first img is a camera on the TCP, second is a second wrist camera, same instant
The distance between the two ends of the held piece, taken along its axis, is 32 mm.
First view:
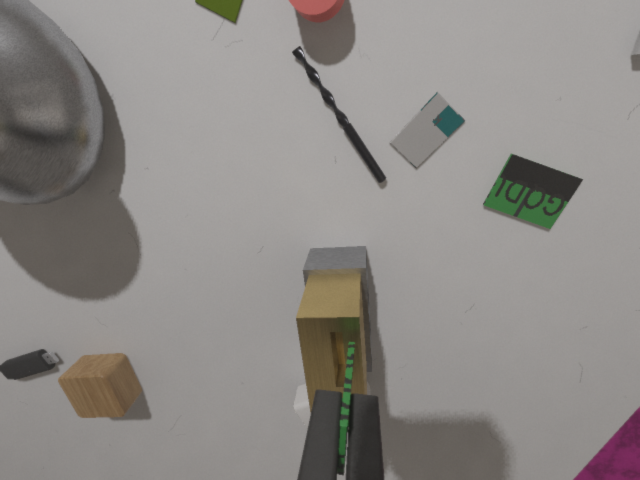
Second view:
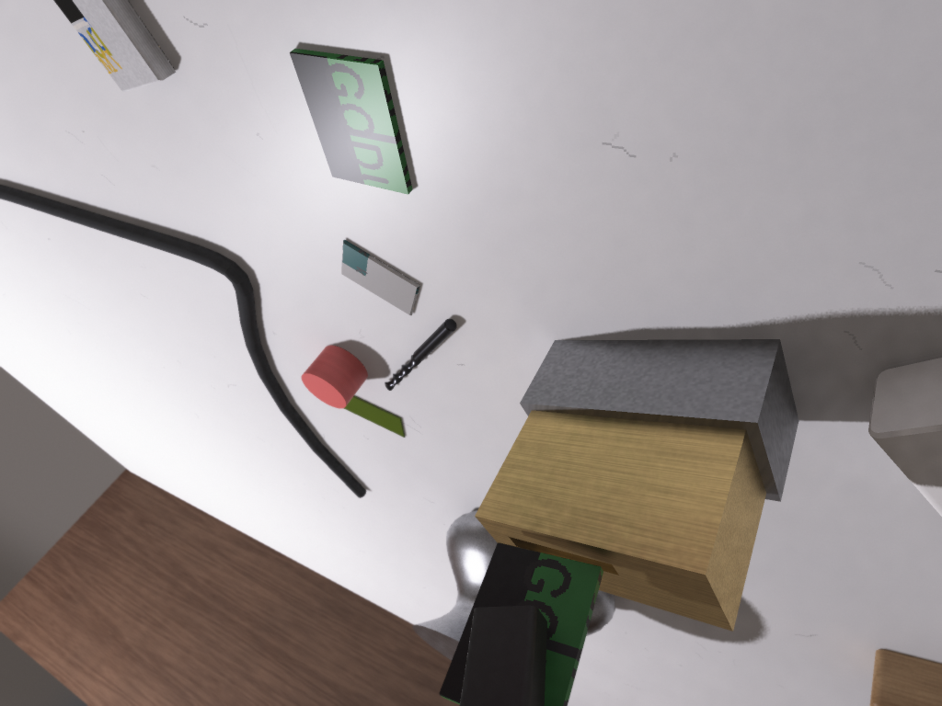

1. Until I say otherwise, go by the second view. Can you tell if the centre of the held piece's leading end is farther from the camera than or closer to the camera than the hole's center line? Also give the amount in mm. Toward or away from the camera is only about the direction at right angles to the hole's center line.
Closer, 4 mm
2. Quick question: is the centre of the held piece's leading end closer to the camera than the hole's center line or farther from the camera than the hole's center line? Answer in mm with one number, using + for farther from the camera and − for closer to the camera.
-4
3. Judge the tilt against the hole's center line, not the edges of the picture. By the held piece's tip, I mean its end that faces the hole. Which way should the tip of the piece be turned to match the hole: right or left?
Right
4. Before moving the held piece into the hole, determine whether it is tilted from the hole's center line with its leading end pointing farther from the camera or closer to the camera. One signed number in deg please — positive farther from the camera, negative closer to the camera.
1
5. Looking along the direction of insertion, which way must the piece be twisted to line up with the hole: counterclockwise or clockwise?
counterclockwise
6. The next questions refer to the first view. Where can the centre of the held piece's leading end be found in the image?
x=350, y=365
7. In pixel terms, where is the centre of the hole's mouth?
x=339, y=360
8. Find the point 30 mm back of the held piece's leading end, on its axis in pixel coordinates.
x=342, y=445
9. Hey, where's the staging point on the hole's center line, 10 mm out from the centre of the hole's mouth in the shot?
x=337, y=380
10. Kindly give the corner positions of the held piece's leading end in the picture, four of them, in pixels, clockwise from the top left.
x=348, y=341, x=354, y=341, x=351, y=388, x=346, y=387
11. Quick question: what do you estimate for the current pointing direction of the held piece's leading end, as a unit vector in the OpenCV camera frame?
[0.15, -0.47, 0.87]
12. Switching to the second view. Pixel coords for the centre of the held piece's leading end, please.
x=548, y=555
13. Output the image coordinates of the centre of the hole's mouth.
x=560, y=554
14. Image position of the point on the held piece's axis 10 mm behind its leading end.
x=533, y=601
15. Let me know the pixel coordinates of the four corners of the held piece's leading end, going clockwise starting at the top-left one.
x=497, y=541, x=601, y=566, x=603, y=570, x=501, y=546
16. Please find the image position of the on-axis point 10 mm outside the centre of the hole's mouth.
x=542, y=597
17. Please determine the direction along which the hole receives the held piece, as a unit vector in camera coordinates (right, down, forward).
[0.46, -0.72, 0.51]
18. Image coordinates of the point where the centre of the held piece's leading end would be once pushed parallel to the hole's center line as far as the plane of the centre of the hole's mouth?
x=553, y=544
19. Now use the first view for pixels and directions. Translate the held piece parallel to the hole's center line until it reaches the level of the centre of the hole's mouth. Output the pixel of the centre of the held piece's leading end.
x=350, y=360
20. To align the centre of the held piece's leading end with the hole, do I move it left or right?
Left
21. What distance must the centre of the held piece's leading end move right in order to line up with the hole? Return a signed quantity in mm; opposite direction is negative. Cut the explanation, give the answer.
-4
